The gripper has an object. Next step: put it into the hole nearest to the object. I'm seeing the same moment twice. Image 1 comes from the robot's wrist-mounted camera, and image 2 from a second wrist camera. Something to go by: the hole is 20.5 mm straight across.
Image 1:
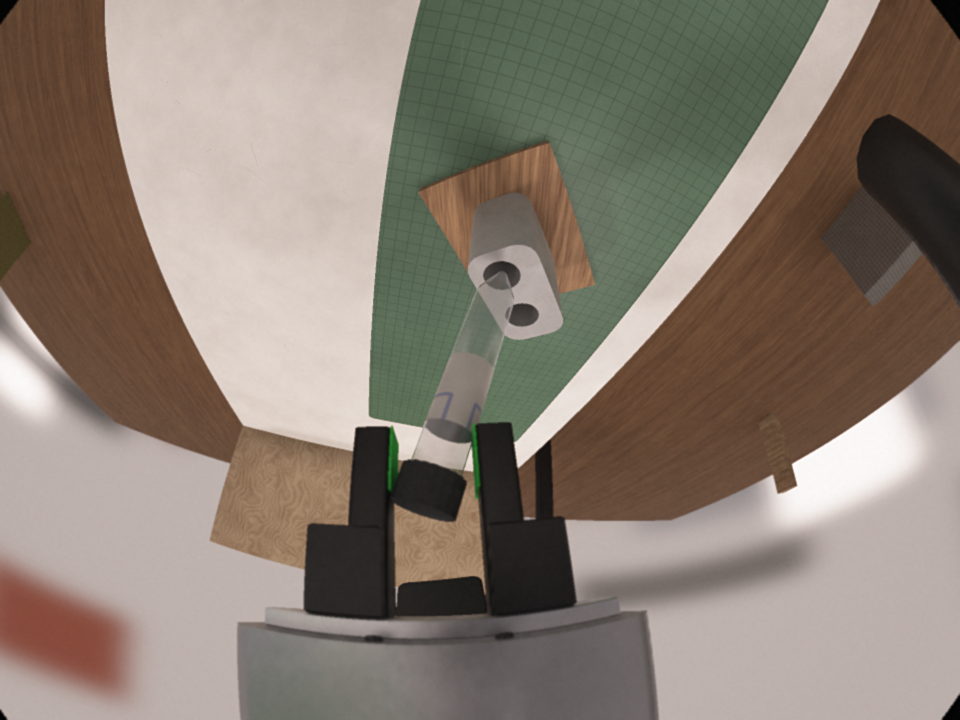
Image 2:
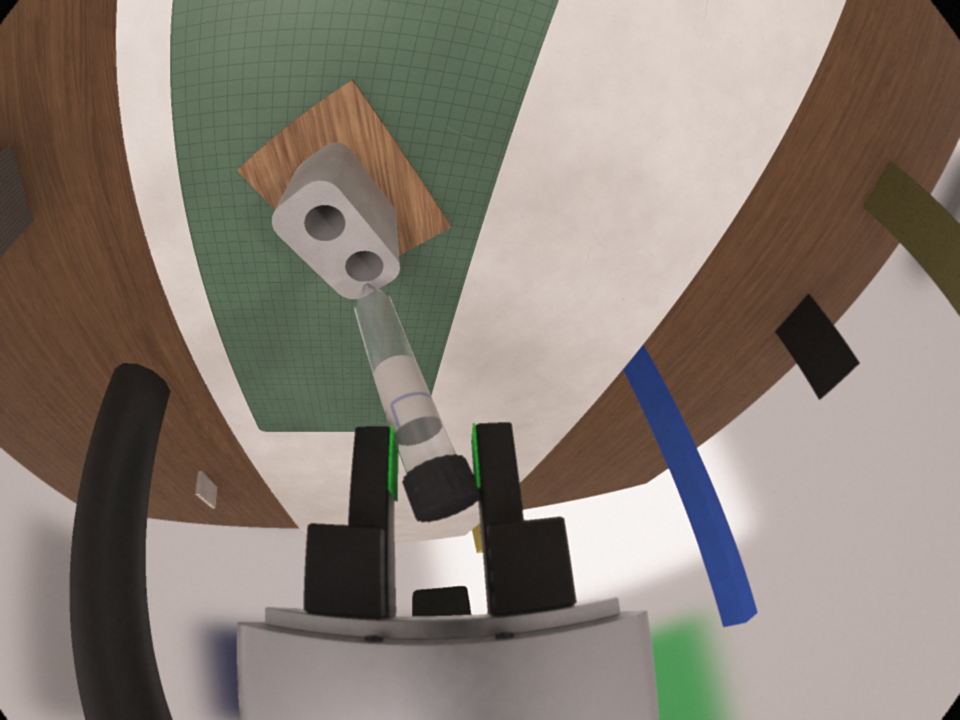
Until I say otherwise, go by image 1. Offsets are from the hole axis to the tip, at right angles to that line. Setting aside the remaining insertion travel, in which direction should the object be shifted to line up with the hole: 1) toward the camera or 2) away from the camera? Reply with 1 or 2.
2

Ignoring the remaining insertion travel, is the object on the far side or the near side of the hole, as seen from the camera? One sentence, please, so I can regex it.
It is on the near side.

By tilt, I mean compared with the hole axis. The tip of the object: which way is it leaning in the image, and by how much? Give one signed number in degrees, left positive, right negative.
-12°

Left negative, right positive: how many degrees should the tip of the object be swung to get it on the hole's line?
-12°
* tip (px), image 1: (502, 274)
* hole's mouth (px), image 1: (501, 275)
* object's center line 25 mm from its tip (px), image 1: (491, 308)
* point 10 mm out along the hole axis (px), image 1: (501, 288)
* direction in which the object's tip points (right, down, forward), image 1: [0.26, -0.79, 0.56]
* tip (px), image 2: (366, 286)
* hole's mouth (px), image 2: (364, 266)
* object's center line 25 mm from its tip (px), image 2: (376, 316)
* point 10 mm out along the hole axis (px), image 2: (363, 278)
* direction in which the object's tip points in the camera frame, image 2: [-0.40, -0.73, 0.56]
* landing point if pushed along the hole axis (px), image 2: (367, 277)
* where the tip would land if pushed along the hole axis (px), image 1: (502, 265)

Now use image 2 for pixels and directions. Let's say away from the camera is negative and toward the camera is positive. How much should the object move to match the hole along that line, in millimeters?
+7.1 mm

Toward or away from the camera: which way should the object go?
Toward the camera
